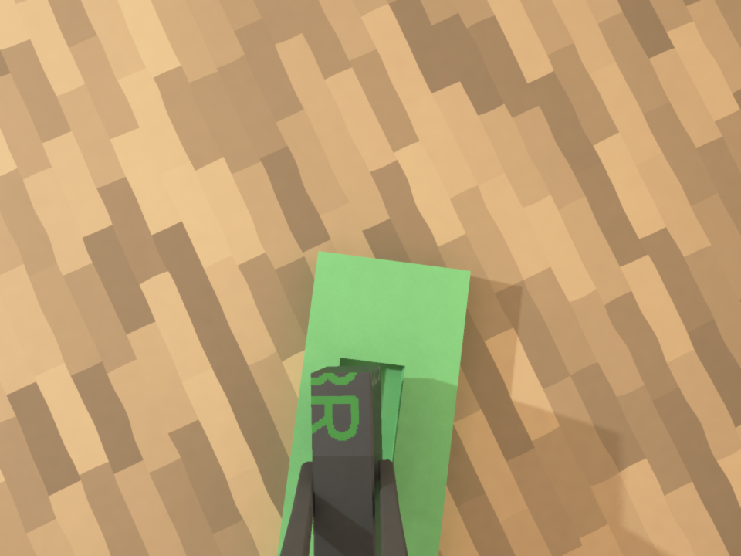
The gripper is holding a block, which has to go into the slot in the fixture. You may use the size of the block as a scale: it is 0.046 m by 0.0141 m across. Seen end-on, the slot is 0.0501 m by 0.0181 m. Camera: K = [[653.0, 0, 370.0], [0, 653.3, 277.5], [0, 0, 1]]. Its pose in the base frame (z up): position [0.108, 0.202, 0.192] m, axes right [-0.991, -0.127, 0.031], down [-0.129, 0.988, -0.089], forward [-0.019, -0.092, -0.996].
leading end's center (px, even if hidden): (355, 454)
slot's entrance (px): (361, 453)
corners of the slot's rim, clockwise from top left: (340, 357), (405, 365), (382, 551), (315, 543)
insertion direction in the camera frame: [-0.03, 0.09, 1.00]
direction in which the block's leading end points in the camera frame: [0.10, 0.07, 0.99]
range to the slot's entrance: 18.4 cm
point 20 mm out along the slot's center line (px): (362, 468)
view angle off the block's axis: 13 degrees
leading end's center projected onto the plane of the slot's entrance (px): (355, 449)
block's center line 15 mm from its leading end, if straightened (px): (356, 465)
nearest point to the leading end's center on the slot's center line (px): (361, 458)
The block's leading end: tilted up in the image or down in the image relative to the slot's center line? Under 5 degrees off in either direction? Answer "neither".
neither
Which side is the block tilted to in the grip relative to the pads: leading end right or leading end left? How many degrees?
5 degrees right
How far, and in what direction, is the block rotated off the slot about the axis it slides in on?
9 degrees counterclockwise
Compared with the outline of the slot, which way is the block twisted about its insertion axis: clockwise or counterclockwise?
It's twisted counterclockwise.
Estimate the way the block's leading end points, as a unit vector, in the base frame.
[-0.12, -0.04, -0.99]
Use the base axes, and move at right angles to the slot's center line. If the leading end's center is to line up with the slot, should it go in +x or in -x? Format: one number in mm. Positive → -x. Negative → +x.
1.6
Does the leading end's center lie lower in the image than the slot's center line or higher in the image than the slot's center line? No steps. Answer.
higher
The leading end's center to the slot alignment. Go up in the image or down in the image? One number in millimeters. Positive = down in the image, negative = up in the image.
1.1
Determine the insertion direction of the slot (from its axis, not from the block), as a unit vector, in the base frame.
[0.00, 0.00, -1.00]
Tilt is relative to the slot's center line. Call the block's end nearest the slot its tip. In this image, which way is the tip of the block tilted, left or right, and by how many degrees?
Right, 7 degrees
